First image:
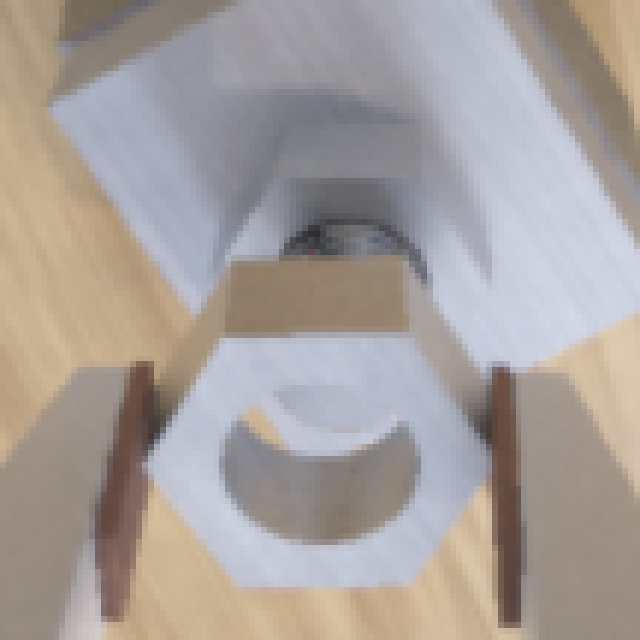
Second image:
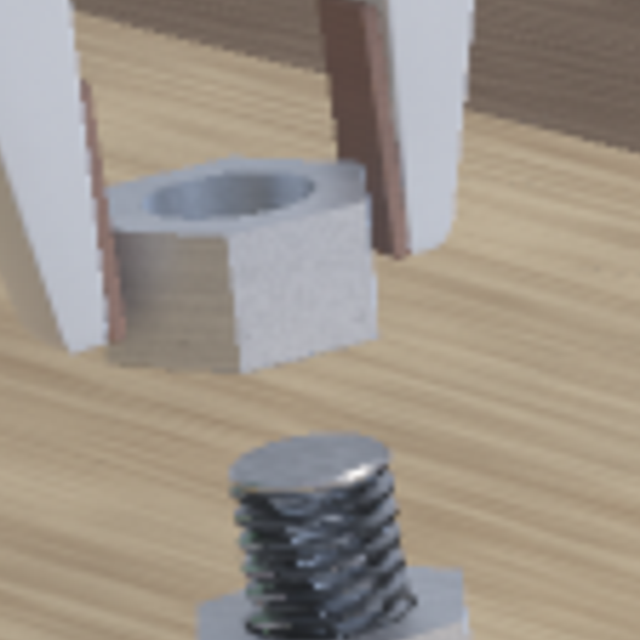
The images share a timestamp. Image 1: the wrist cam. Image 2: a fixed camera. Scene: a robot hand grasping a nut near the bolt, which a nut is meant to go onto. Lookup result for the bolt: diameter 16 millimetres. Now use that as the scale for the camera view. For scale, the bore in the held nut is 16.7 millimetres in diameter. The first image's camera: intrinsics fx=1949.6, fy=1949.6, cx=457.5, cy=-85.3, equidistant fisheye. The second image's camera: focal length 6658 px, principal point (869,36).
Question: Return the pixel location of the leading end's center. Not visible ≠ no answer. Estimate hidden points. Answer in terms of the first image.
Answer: (321,380)

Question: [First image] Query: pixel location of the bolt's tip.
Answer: (345,368)

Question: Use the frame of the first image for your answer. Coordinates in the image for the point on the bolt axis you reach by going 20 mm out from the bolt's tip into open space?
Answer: (337,488)

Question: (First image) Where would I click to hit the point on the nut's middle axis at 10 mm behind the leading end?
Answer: (320,442)

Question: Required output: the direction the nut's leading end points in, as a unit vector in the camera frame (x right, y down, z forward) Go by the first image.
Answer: [-0.05, -0.32, 0.95]

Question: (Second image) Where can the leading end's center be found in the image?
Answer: (244,331)

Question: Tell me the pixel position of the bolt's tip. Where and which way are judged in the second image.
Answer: (308,458)

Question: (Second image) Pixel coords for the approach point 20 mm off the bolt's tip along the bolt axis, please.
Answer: (280,259)

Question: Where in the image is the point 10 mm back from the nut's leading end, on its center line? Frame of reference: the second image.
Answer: (233,231)

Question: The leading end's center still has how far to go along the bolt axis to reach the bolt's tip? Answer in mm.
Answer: 12.0 mm

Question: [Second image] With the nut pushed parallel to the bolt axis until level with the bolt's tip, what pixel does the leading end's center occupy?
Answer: (261,449)

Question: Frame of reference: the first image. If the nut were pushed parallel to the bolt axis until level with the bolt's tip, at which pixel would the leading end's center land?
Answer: (326,313)

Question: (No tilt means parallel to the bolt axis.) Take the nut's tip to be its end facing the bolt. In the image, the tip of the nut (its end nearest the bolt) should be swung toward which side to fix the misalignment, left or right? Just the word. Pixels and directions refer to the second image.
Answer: right

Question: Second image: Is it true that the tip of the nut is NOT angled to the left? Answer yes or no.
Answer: no

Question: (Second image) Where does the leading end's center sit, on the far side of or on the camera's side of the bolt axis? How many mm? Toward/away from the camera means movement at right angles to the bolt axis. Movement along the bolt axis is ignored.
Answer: Far side, 4.8 mm
